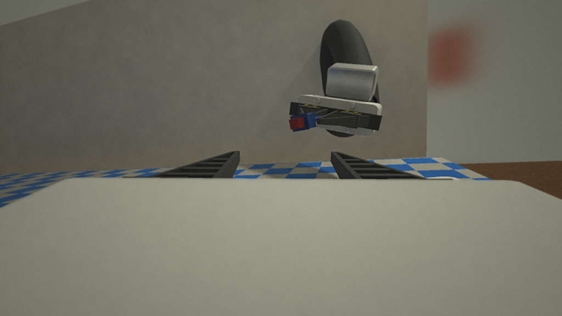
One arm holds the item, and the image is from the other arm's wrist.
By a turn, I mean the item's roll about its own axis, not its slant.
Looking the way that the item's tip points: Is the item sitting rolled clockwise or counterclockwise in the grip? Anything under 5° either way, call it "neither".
Clockwise

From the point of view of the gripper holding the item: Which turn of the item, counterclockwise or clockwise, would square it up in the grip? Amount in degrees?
Counterclockwise, 20°

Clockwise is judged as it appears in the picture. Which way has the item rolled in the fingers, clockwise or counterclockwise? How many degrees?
Counterclockwise, 20°
